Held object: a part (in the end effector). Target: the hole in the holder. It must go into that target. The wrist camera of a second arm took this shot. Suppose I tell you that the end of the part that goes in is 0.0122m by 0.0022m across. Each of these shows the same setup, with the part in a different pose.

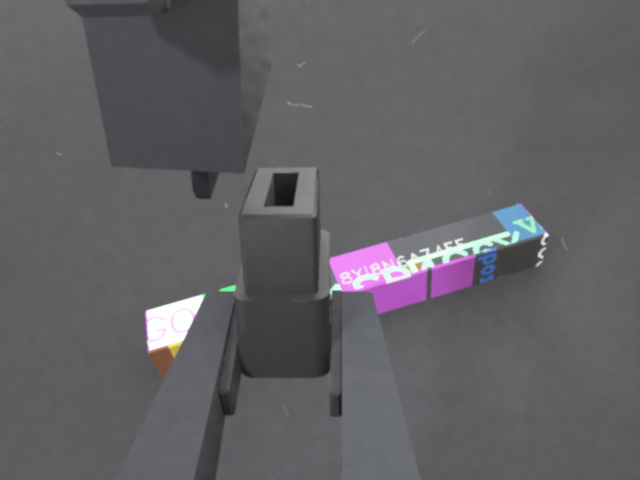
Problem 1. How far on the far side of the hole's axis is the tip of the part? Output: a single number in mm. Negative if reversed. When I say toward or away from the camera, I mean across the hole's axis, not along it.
1.7
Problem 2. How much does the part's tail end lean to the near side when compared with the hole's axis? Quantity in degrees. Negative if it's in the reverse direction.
12.3
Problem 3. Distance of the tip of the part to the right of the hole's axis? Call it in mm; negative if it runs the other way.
-9.9
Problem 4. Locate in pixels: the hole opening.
(282, 188)
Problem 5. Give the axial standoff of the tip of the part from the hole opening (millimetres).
1.5

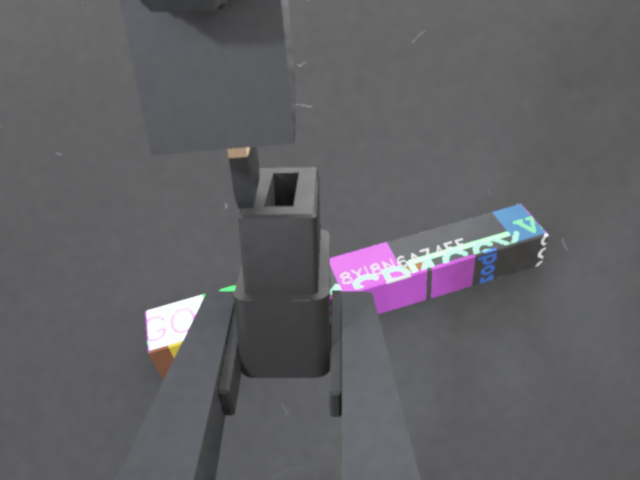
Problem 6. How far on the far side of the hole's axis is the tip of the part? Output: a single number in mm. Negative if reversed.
-4.8
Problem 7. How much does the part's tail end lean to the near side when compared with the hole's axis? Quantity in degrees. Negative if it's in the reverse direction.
-0.5
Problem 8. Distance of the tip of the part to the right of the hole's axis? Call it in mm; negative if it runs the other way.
-4.5
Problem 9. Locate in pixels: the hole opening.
(282, 188)
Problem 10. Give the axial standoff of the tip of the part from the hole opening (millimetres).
1.2

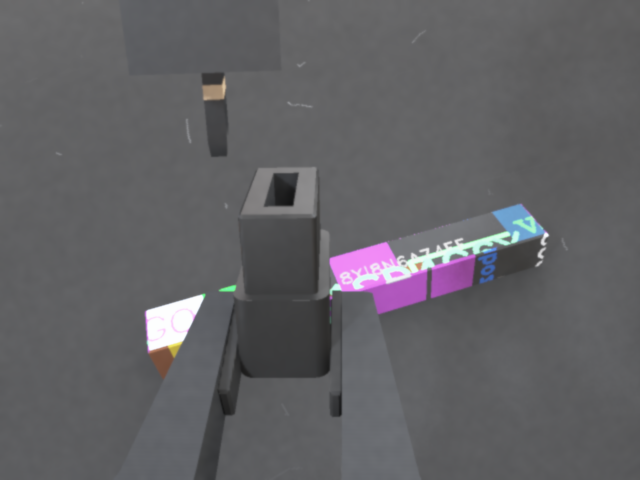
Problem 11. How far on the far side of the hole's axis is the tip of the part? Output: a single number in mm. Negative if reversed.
-4.1
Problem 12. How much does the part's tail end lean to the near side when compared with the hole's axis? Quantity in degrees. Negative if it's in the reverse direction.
-3.6
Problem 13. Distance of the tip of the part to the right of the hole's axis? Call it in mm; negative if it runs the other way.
-7.8
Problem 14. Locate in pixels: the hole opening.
(282, 188)
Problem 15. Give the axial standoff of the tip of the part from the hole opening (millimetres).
7.4

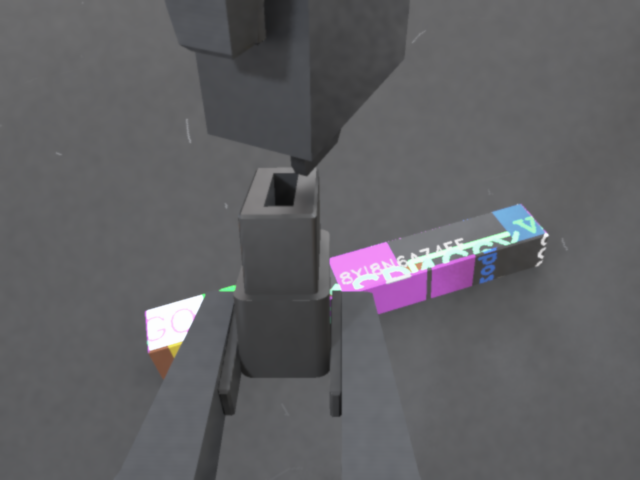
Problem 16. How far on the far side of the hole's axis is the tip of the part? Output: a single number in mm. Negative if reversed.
5.9
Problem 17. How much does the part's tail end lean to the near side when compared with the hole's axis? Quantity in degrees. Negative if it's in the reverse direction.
15.7
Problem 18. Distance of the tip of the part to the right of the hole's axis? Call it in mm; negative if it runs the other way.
5.2
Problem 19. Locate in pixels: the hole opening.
(282, 188)
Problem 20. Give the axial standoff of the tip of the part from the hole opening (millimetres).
2.6

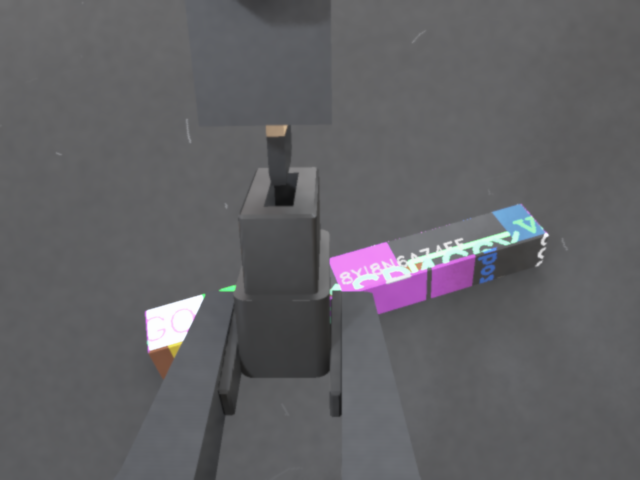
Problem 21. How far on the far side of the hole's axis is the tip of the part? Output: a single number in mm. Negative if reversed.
0.0
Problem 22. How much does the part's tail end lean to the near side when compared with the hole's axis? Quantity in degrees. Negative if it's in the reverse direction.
0.0
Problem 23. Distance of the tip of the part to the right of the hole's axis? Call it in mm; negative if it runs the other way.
0.0
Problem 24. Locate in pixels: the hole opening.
(282, 188)
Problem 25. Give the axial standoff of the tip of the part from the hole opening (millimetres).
2.3

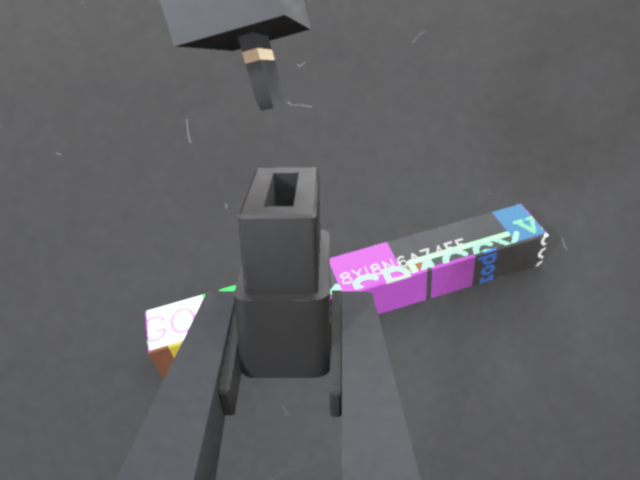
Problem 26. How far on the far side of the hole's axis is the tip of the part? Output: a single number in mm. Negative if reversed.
11.1
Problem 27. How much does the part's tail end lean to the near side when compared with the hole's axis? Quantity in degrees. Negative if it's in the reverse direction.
-9.6
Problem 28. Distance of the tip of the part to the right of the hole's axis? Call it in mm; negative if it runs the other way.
-0.7
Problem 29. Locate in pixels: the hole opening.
(282, 188)
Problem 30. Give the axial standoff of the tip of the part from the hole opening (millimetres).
9.2

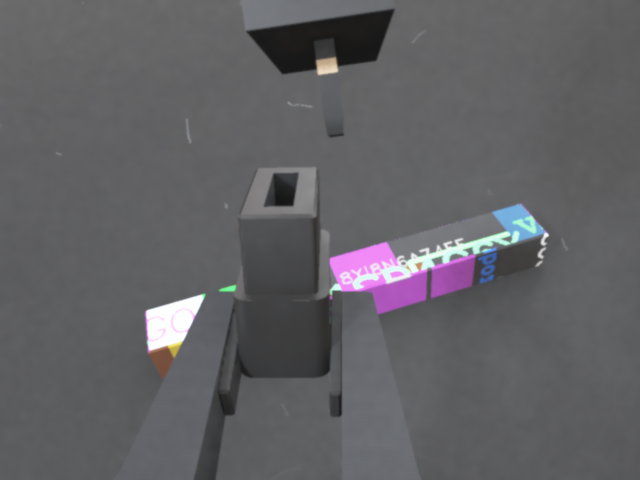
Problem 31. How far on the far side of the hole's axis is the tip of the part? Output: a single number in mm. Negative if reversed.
-6.3
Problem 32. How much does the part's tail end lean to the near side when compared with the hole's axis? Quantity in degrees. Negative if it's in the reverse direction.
-16.2
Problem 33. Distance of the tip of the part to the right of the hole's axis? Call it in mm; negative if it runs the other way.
7.3
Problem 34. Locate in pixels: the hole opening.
(282, 188)
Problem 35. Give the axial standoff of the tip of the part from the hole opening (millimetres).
9.0

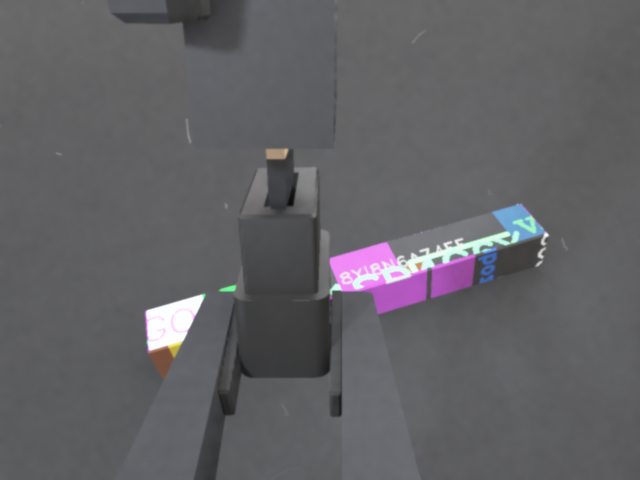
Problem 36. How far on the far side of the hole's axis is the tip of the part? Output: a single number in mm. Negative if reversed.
-3.9
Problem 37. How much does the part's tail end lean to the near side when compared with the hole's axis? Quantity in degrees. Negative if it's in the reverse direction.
-1.6
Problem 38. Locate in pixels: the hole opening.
(282, 188)
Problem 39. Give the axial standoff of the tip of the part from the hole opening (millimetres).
0.3
